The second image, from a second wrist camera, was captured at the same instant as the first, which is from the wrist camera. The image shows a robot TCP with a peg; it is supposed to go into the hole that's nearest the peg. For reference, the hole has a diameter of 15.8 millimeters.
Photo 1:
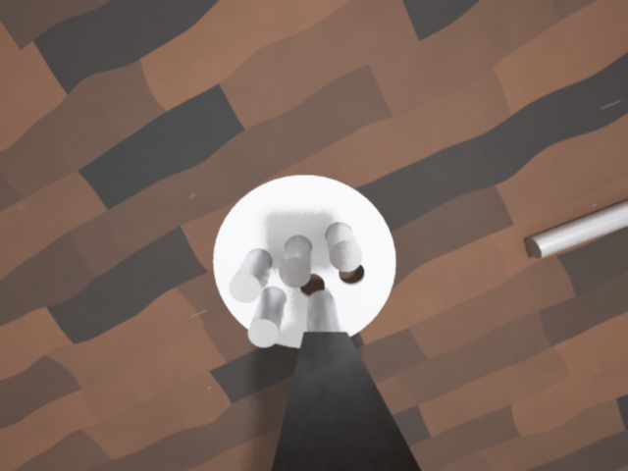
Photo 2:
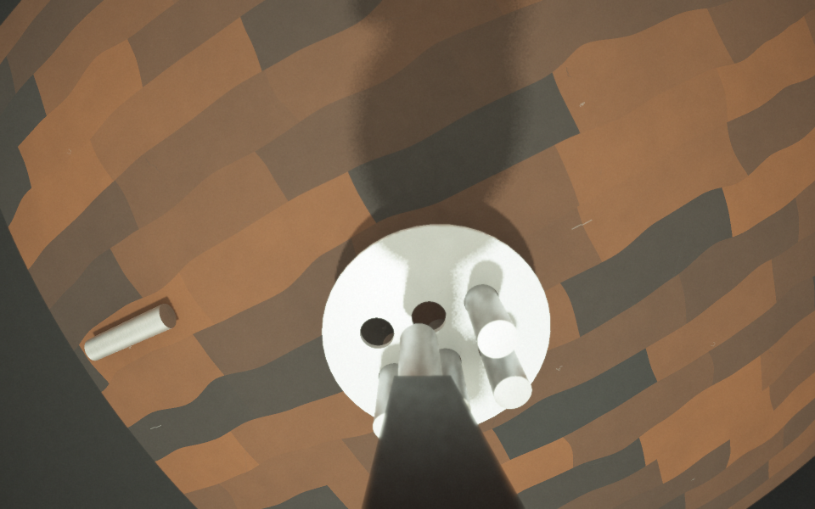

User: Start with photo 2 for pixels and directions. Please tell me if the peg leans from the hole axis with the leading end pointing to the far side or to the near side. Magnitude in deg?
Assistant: 0°
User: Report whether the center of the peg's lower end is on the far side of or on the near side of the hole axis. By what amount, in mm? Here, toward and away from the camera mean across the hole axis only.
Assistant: 0.5 mm to the near side
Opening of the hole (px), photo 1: (312, 286)
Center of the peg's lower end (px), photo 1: (321, 303)
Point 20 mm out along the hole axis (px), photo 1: (312, 300)
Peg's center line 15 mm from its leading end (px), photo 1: (322, 317)
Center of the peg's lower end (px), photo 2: (418, 340)
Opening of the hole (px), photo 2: (428, 317)
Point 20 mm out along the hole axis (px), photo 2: (431, 336)
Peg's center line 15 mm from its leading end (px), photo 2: (419, 358)
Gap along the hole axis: 23.6 mm
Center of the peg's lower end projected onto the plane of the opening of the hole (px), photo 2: (417, 317)
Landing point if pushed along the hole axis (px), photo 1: (320, 286)
